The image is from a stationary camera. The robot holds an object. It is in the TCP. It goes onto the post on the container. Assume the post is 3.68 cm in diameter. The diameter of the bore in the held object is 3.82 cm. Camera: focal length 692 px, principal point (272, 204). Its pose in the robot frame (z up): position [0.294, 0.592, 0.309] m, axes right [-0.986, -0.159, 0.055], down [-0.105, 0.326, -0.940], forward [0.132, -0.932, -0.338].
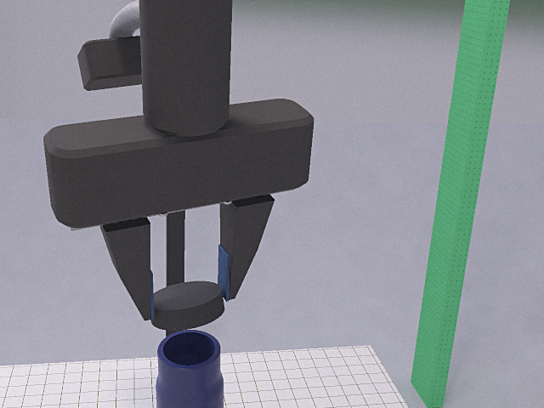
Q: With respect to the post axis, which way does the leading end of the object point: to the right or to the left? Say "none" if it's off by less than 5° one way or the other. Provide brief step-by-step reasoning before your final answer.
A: Leading end at (188, 314)
10 mm back along its center line: (185, 298)
If it were straight, that would be at (187, 300)
The difference has a component of 2.4 px to the left
At about 1.79 px/mm, that's 2.4 / 1.79 = 1.3 mm
Its rear end leans asin(1.3 / 10) = 7° that way, so its leading end points to the right
Answer: right
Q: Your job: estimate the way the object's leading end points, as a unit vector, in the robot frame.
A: [-0.20, 0.07, -0.98]
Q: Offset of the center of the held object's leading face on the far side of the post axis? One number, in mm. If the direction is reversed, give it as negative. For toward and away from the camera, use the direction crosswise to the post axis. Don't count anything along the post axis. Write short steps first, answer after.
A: Leading end at (188, 314), post at (189, 348)
Gap along the axis ≈ 23.6 mm
Pushed straight on, it lands at (188, 347)
Its miss has a component of 0.6 px further from the camera
Scale that way ≈ 1.09 px/mm
Offset = 0.6 / 1.09 = 0.6 mm
Answer: 0.6
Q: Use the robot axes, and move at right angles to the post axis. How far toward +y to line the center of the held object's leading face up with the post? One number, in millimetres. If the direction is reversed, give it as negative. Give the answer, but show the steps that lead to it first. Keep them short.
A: Move to the right ≈ 0.2 mm, along [-0.96, -0.28, 0.03]
Move further from the camera ≈ -0.5 mm, along [0.28, -0.95, 0.12]
y: 0.2 × -0.28 + -0.5 × -0.95 = 0.4 mm
Answer: 0.4
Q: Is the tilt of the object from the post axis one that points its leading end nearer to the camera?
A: yes
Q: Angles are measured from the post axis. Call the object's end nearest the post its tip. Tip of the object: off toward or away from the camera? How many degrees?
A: Toward, 14°
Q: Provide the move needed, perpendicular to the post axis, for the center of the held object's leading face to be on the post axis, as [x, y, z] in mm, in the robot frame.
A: [-0.3, 0.4, -0.1]
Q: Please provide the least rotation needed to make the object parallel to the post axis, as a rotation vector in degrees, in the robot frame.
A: [-11, -11, 1]
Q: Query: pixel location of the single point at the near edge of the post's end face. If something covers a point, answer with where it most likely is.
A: (189, 368)
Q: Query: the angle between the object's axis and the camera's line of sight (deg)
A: 68
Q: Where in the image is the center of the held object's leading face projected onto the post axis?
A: (188, 315)
